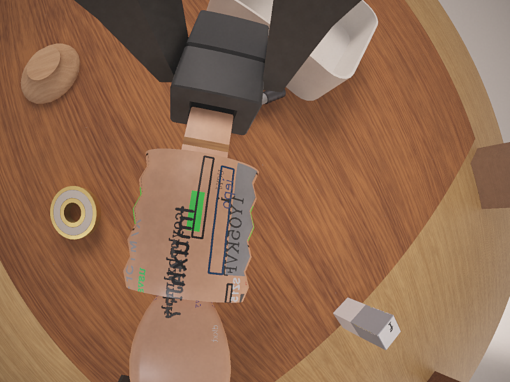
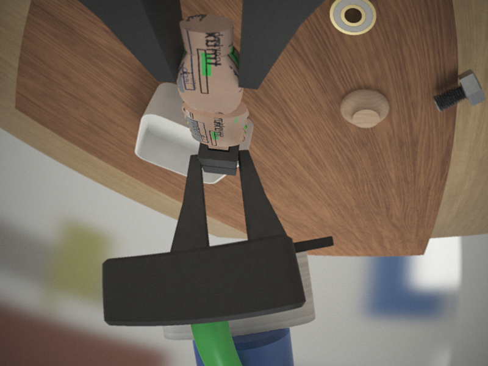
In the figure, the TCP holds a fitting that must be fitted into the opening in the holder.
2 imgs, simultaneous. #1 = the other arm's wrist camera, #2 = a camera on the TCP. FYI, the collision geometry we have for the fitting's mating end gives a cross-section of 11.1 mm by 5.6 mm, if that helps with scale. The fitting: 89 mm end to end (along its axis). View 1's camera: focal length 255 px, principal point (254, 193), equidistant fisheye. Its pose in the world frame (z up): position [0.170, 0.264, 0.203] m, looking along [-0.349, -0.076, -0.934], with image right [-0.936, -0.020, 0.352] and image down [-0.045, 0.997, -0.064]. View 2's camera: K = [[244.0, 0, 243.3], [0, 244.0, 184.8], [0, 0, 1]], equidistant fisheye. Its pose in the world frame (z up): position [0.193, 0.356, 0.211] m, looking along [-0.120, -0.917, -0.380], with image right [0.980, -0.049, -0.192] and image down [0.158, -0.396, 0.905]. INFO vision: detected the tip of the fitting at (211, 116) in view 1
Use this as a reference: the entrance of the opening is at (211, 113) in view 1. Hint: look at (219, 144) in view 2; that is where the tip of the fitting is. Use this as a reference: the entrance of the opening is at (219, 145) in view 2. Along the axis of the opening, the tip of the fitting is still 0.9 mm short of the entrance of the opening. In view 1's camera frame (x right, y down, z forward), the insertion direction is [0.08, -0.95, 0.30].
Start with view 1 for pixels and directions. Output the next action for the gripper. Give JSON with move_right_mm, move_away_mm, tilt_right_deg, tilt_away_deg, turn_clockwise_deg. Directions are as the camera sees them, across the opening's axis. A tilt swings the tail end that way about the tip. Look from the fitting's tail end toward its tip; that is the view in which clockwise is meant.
{"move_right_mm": 0.0, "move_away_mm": 0.0, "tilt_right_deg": 0, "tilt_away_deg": 0, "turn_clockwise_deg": 0}

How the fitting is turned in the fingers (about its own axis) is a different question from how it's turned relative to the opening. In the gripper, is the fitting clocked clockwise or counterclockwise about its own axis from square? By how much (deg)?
0°

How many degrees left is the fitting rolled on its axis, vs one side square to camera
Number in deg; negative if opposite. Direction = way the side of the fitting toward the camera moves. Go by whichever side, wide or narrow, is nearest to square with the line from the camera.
-2
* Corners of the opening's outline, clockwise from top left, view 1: (189, 101), (237, 110), (232, 124), (188, 115)
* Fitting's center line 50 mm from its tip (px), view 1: (182, 315)
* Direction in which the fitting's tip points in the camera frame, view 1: [0.08, -0.95, 0.30]
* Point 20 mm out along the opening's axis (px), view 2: (217, 131)
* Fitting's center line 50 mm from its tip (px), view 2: (213, 99)
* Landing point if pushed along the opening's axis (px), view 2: (219, 145)
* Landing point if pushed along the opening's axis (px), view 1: (211, 113)
